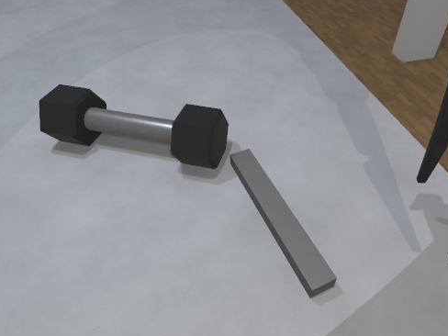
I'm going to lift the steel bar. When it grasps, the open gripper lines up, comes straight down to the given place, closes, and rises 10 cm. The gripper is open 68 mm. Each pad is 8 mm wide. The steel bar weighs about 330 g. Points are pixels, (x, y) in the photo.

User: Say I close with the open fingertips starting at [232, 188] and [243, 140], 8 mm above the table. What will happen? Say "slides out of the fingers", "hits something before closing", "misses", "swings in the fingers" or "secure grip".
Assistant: slides out of the fingers
